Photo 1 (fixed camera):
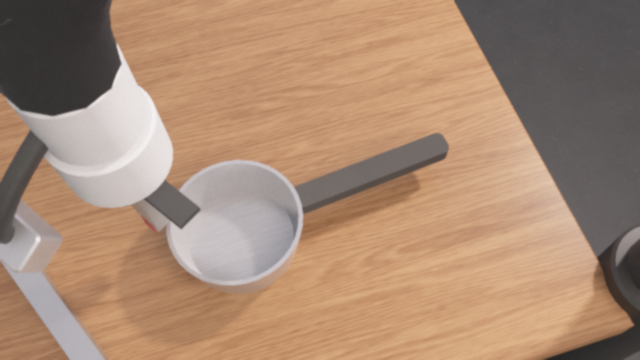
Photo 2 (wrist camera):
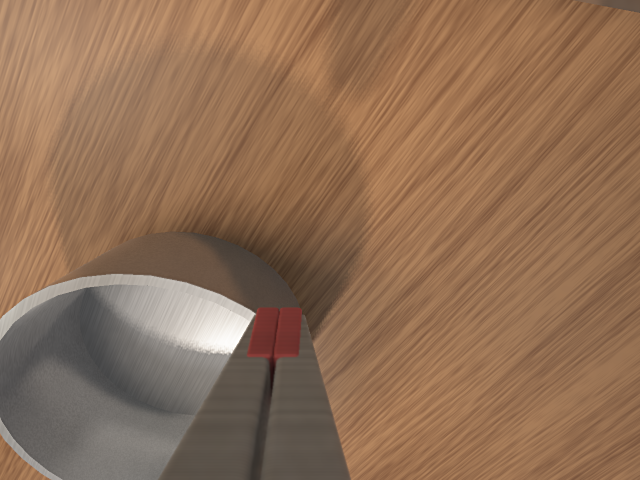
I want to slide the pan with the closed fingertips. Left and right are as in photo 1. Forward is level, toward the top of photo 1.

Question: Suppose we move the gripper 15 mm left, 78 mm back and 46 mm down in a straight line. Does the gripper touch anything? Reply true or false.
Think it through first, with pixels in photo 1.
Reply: Path of the gripper's tip: [159, 221] to [144, 328]
Height above the table: 51 mm to 5 mm
After 13 mm, a finger hits the pan at [168, 233].
Answer: true
